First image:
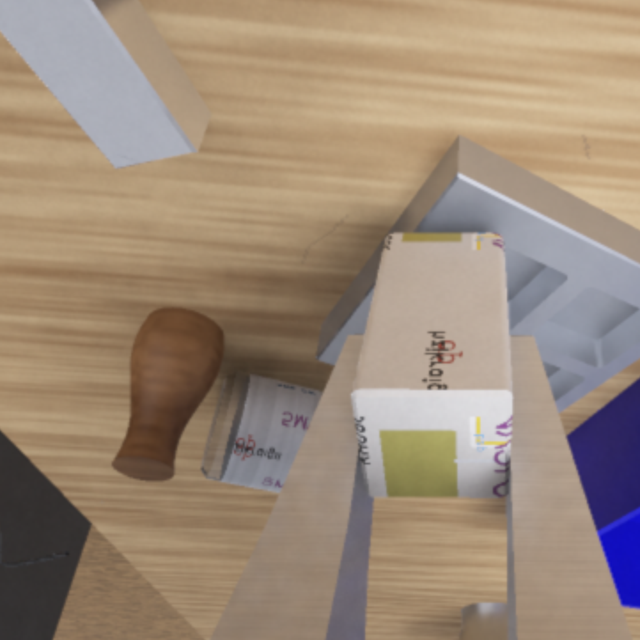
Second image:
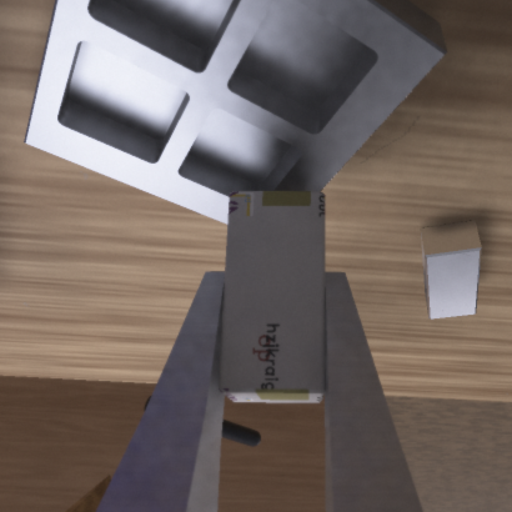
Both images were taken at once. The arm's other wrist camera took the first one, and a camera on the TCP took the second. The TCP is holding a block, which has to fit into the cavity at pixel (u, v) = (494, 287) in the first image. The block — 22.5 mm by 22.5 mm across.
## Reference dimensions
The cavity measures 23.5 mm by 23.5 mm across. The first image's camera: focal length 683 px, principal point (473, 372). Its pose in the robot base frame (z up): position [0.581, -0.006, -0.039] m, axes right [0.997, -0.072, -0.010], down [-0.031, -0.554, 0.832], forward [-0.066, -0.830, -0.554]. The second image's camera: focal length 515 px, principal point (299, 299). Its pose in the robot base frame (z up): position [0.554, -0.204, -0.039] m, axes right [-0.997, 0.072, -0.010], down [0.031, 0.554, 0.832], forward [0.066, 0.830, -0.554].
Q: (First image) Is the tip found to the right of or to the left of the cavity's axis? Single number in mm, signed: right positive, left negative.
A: -10
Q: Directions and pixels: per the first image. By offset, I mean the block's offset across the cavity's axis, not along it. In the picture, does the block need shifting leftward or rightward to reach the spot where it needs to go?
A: It needs shifting rightward.
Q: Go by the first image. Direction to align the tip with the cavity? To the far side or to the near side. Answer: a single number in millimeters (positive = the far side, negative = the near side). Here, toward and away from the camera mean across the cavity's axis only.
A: 9
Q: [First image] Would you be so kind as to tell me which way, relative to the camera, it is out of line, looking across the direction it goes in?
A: Toward the camera
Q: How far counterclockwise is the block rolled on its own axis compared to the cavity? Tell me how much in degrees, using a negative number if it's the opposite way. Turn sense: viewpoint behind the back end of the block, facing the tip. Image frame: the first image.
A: 32
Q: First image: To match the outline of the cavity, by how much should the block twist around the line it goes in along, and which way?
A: Clockwise, 32°.
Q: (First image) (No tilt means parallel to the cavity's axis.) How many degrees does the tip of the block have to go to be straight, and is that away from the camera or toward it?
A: 17°, toward the camera
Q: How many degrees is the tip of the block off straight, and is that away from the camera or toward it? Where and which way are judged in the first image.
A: 17°, away from the camera
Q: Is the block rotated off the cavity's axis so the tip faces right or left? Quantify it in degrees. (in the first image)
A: 0 degrees
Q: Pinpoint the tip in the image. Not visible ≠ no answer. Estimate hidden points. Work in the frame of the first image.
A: (446, 282)
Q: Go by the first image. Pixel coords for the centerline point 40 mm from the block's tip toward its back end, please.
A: (436, 420)
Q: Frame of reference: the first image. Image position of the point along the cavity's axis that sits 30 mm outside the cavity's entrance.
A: (495, 406)
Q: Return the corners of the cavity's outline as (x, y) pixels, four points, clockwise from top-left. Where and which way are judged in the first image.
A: (477, 233), (571, 276), (508, 332), (420, 297)
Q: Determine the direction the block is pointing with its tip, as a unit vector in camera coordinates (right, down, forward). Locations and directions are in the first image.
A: [0.01, -0.63, 0.77]
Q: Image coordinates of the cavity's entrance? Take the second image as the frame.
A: (238, 163)
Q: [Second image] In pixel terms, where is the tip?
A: (279, 211)
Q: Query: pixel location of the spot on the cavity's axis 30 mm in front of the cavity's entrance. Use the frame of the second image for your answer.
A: (227, 259)
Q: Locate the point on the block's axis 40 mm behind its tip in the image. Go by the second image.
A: (275, 369)
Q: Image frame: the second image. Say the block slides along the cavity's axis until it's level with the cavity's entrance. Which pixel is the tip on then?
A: (280, 191)
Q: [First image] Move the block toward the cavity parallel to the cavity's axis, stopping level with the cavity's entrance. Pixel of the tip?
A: (447, 256)
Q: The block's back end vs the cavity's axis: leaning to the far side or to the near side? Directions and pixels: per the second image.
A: far side
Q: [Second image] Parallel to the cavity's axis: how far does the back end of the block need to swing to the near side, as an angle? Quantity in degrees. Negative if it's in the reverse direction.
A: 17
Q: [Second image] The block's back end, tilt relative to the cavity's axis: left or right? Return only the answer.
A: right
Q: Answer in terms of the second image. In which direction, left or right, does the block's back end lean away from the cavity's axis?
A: right
